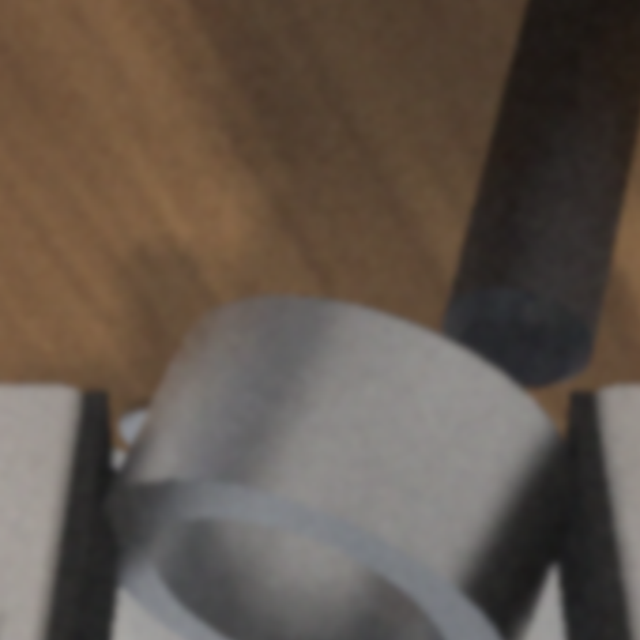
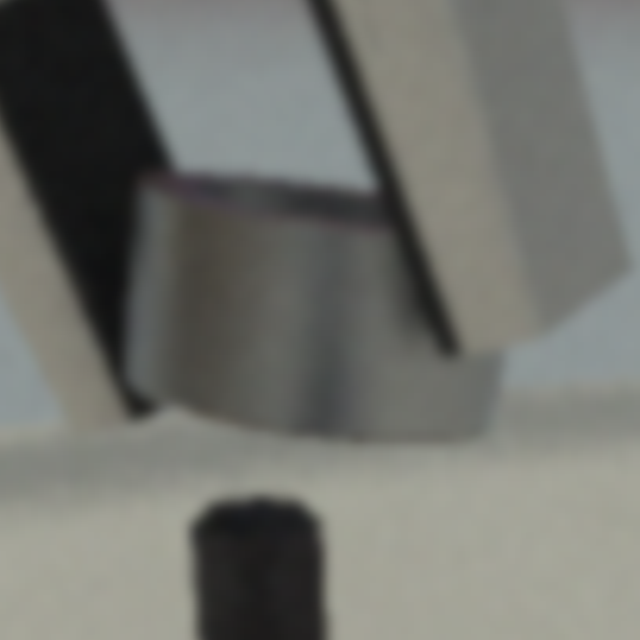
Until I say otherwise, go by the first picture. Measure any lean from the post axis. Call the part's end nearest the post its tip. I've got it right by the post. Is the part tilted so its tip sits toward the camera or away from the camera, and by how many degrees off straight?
Tip toward the camera, 4°

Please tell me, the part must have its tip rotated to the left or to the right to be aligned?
To the left.

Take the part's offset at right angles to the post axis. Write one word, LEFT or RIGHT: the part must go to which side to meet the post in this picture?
RIGHT

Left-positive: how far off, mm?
6.1 mm
